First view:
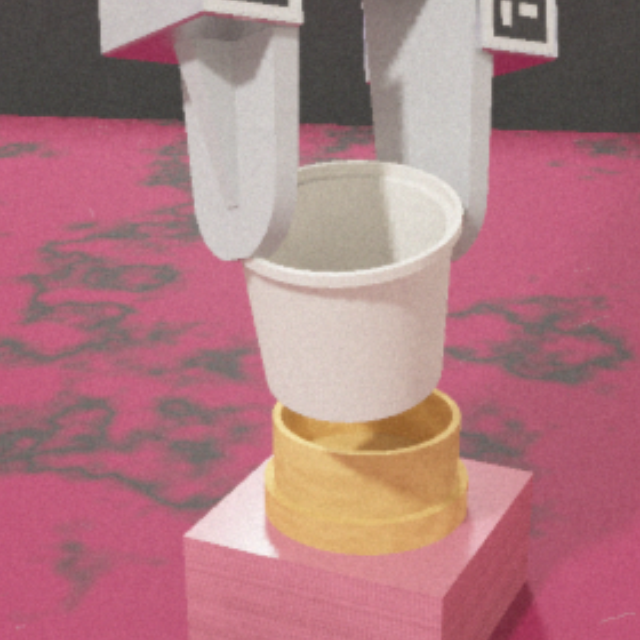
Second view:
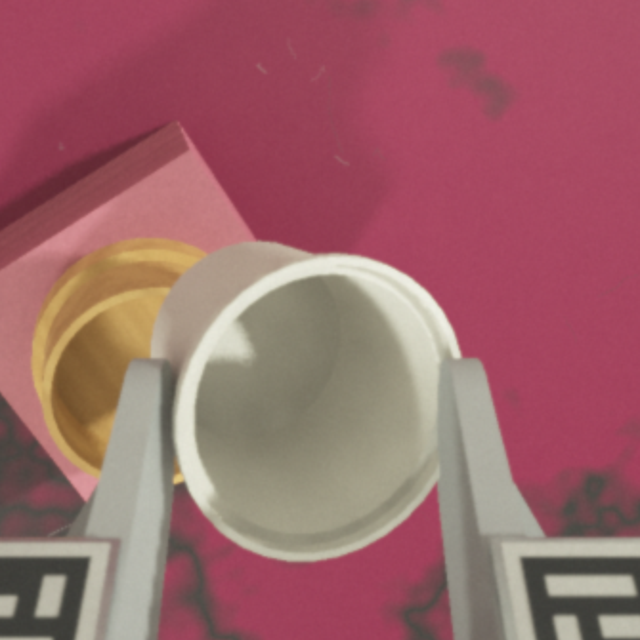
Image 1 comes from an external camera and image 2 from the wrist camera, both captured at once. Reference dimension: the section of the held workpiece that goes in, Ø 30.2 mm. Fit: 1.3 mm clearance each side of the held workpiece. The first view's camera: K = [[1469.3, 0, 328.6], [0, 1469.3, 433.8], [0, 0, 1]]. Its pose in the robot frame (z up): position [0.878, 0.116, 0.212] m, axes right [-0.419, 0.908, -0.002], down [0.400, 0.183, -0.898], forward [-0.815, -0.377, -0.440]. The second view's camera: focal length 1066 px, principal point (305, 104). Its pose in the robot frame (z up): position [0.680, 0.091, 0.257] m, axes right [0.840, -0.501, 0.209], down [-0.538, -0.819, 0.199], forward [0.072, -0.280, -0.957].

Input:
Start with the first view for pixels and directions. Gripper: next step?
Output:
Tilt the held workpiece's tail end 3 deg right and 11 deg away from the camera, pivoting on its leading end. Move the held workpiece 2 mm right and 20 mm away from the camera. Then slide it straight in.
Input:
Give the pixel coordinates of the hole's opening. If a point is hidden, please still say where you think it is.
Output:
(366, 413)
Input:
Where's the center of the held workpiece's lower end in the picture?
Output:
(354, 370)
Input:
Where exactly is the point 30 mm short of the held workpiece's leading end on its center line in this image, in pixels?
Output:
(343, 215)
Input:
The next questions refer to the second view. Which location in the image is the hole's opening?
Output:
(152, 389)
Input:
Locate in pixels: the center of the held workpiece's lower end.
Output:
(250, 341)
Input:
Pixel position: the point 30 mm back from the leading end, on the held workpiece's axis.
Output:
(327, 409)
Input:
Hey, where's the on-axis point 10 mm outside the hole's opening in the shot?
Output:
(157, 418)
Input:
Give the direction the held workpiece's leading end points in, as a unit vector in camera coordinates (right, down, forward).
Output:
[-0.36, -0.07, 0.93]
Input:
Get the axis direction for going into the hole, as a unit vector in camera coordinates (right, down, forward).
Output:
[-0.21, -0.20, 0.96]
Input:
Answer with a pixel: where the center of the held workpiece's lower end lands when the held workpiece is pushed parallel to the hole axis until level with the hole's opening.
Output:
(233, 297)
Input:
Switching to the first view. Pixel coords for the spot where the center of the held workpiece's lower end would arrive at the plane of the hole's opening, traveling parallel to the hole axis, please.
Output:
(353, 461)
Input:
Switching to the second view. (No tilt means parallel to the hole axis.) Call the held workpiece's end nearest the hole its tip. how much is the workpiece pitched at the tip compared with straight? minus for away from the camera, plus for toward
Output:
-5°
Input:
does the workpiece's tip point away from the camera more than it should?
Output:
yes
